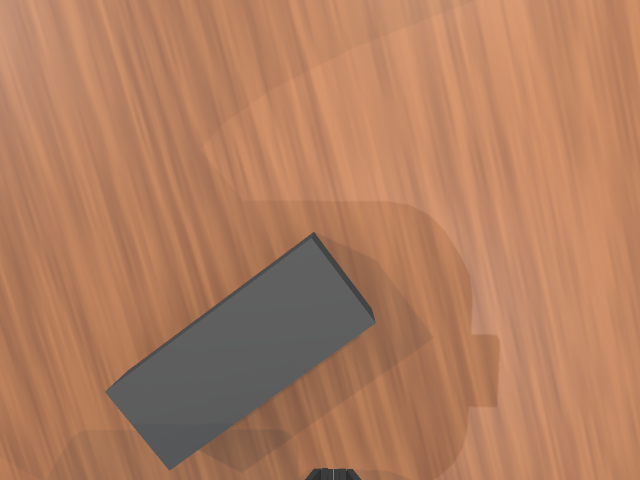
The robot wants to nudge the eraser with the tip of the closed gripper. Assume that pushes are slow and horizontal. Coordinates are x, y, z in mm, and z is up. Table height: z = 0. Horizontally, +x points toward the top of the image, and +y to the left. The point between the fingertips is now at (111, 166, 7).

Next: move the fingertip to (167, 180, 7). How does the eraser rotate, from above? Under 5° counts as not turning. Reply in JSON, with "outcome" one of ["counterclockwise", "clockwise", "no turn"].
{"outcome": "counterclockwise"}

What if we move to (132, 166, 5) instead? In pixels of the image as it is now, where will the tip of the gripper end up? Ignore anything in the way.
(333, 387)
